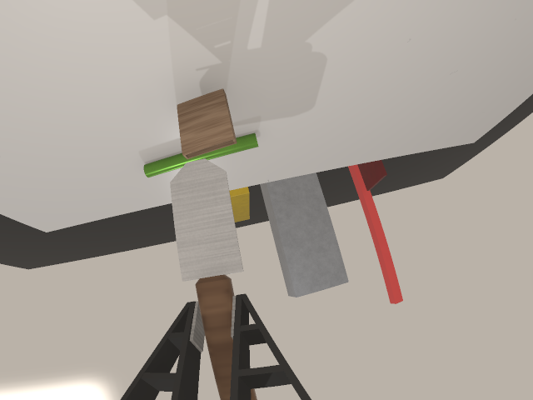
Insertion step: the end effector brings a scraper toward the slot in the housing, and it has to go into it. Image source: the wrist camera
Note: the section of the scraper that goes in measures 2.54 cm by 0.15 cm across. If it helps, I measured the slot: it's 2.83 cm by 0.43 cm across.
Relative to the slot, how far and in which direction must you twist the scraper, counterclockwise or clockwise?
Twist it 8° counterclockwise.
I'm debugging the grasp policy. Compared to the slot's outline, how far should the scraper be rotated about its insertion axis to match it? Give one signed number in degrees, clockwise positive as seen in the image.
-8°
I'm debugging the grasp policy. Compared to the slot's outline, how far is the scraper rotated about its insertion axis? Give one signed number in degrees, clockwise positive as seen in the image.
8°
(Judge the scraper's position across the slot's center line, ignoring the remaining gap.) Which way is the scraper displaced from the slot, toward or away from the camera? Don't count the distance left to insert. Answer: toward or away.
toward
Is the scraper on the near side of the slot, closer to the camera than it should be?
Yes
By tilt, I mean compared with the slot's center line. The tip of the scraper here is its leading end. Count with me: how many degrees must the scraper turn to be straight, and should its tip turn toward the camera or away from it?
2 degrees, away from the camera.
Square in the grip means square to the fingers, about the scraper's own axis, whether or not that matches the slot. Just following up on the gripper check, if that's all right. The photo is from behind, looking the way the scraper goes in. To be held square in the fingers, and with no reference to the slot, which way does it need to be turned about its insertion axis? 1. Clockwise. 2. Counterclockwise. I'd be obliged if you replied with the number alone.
2
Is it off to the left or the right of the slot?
left
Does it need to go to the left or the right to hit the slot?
right
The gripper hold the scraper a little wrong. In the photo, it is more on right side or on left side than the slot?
Left side
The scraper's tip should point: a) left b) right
a
